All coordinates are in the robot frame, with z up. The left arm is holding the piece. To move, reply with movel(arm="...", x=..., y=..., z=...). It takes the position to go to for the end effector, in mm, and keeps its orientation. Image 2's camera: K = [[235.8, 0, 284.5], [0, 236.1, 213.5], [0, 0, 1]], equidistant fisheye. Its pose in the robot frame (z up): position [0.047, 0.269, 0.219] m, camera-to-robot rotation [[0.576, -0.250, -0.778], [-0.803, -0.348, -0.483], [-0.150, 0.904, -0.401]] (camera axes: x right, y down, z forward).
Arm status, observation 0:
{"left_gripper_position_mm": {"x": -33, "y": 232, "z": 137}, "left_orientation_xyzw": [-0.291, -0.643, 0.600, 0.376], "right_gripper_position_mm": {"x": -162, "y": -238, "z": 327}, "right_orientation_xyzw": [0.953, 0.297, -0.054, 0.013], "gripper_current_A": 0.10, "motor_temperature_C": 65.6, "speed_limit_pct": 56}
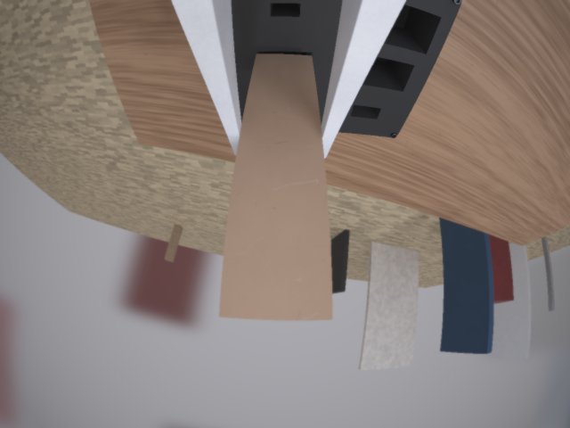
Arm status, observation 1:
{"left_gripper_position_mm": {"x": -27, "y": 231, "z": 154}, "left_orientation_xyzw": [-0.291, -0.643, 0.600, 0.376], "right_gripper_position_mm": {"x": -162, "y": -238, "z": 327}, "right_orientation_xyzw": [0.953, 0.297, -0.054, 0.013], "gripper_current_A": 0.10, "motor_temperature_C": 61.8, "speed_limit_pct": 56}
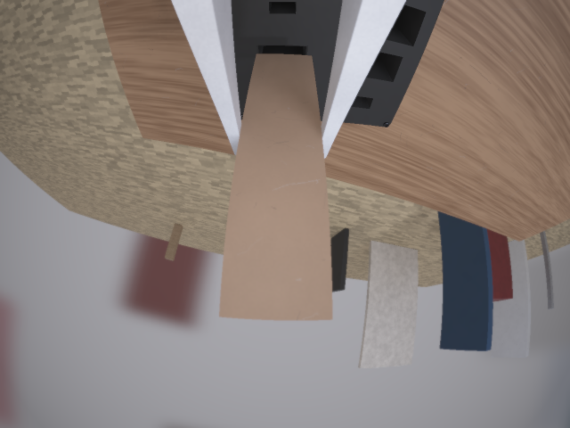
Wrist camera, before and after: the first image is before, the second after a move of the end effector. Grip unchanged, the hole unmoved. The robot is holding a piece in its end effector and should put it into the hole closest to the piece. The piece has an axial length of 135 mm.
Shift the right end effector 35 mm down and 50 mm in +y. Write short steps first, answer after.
Now at {"x": -162, "y": -238, "z": 327}
Move by {"x": 0, "y": 50, "z": -35}
x: -162 + 0 = -162
y: -238 + 50 = -188
z: 327 - 35 = 292
So: movel(arm="right", x=-162, y=-188, z=292)

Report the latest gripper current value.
0.10 A
